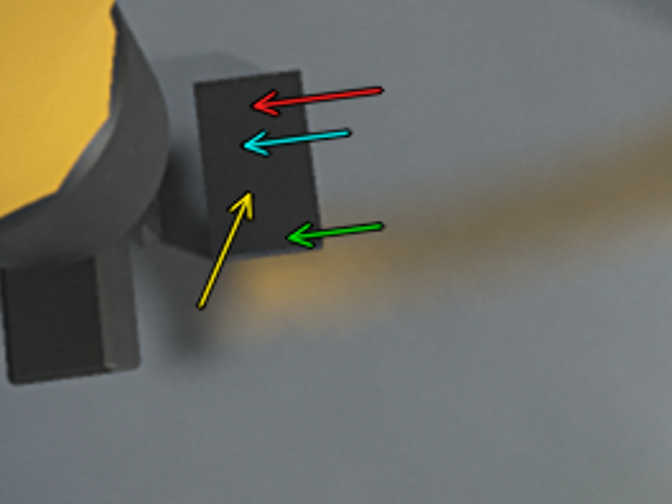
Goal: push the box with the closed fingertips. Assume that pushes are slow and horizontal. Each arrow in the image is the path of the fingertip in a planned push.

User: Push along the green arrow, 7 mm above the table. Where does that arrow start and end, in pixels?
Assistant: From (380, 226) to (290, 237)

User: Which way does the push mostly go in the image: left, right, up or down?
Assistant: left

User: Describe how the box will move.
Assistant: It slides, and turns clockwise by about 25° (seen from above).
